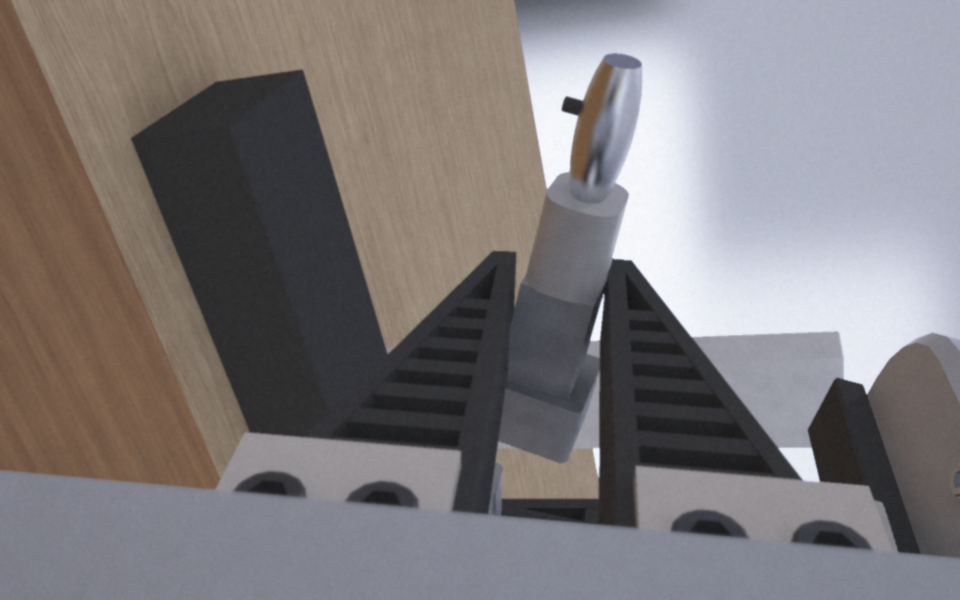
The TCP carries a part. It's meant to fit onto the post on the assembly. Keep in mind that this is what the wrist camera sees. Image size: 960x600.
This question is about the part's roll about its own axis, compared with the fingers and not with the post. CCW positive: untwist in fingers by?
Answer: +12°
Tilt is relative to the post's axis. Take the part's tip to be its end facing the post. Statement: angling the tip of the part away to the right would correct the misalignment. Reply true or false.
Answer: true
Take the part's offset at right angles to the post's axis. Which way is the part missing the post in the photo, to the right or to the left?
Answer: It's missing it to the right.
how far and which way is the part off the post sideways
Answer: 7 mm right
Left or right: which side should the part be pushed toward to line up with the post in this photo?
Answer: left
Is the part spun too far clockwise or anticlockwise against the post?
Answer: clockwise
